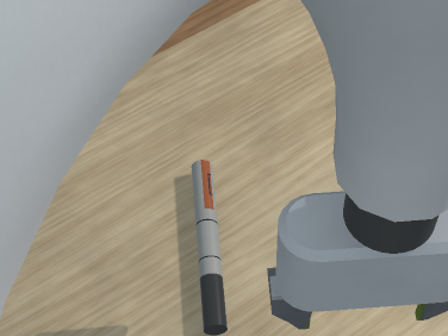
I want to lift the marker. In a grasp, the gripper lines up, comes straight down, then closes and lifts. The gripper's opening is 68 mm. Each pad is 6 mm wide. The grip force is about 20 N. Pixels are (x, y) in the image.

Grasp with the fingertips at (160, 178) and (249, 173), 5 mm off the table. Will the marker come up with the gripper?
Yes
